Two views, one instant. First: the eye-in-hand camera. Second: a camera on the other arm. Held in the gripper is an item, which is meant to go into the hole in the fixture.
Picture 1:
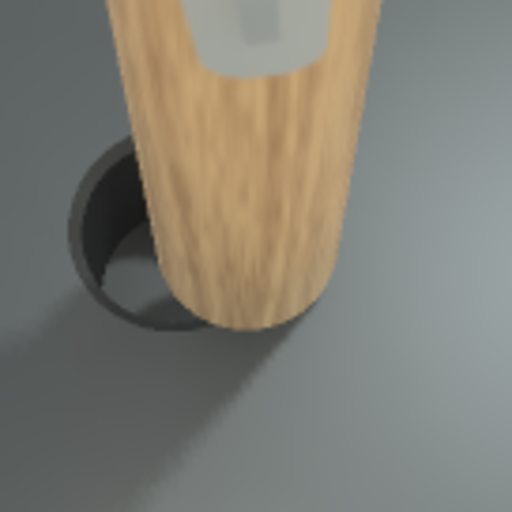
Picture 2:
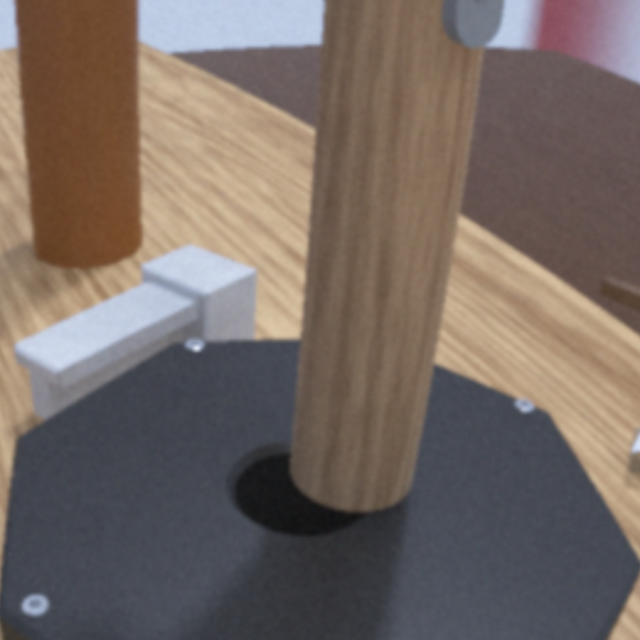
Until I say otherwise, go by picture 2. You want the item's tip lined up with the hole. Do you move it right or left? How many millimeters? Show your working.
Bottom at [350, 477], hole at [300, 485]
Gap along the axis ≈ 1.4 mm
Pushed straight in, it lands at [350, 481]
Its miss has a component of 48.2 px right
Scale that way ≈ 4.18 px/mm
Offset = 48.2 / 4.18 = 11.5 mm
So: 11.5 mm left
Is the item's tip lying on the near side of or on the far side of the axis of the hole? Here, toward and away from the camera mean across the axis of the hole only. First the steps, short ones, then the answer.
Picture 2: bottom at [350, 477], hole at [300, 485]
Picture 1: bottom at [247, 243], hole at [176, 225]
Let g be the gap along the axis, d the offset away from picture 2's camera, and s the offset to the right in picture 2
s ≈ 11.6 mm
In picture 2 it looks 3.2 mm out along the axis: 0.78 g + 0.63 d - 0.02 s = 3.2
In picture 1 it looks 10.8 mm across the axis (right is positive): 0.71 d + 0.7 s = 10.8
Solving: g = 1.4 mm, d = 3.8 mm
So: far side
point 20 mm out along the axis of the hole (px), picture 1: [170, 183]
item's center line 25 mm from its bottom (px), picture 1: [246, 191]
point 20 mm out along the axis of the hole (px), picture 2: [307, 416]
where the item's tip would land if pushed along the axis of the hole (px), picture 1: [247, 246]
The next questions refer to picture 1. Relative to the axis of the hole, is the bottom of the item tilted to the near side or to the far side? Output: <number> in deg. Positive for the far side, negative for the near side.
0
